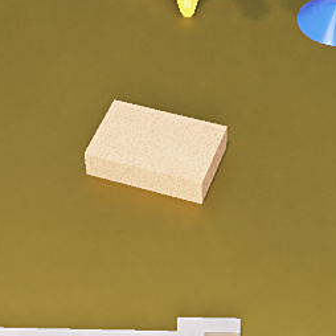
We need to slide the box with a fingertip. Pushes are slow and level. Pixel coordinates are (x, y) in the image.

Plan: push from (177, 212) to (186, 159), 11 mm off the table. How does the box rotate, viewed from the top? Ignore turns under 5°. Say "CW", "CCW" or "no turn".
CCW
